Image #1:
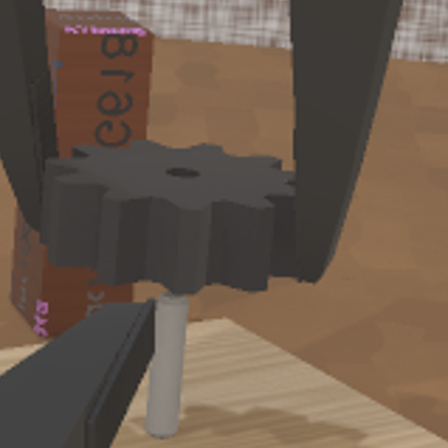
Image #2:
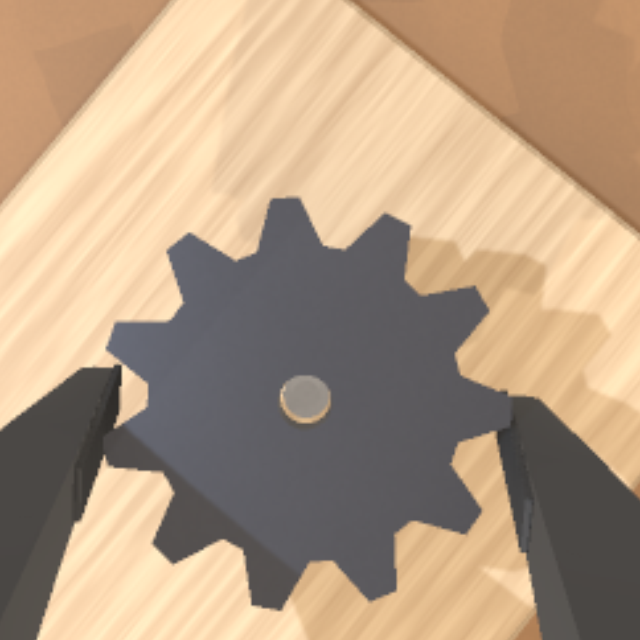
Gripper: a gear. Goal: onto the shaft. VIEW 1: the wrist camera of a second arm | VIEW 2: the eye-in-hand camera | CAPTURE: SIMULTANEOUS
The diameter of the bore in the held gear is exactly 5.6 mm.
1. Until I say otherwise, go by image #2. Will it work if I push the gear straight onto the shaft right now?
Yes. It's lined up and straight, so guide it straight on.
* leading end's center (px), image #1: (176, 253)
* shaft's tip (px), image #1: (172, 294)
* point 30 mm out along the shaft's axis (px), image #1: (188, 111)
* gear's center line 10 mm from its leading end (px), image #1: (181, 192)
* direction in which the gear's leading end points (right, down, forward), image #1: [-0.11, 0.97, 0.21]
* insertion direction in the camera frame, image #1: [-0.11, 0.97, 0.21]
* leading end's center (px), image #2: (305, 397)
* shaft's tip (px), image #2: (306, 395)
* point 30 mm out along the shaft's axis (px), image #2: (304, 407)
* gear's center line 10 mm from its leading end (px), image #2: (305, 401)
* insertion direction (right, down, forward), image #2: [0.00, 0.07, 1.00]
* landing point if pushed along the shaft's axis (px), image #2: (306, 395)
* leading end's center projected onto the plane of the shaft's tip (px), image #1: (172, 294)
